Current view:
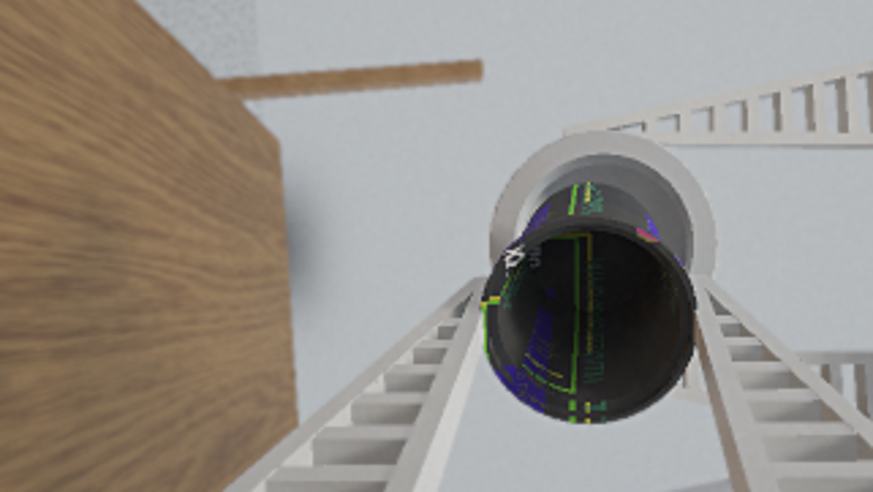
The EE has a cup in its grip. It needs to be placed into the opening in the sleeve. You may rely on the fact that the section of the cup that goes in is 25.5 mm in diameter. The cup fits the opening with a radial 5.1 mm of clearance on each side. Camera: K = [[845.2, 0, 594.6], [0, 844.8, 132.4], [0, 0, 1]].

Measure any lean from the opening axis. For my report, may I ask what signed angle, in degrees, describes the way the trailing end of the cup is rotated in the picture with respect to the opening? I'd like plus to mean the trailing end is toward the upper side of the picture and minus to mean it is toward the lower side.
-21.3°
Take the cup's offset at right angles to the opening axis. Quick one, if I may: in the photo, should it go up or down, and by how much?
Up, 2.0 mm
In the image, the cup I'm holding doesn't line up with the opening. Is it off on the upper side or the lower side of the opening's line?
lower
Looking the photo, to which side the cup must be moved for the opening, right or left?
Right
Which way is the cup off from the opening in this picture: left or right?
left
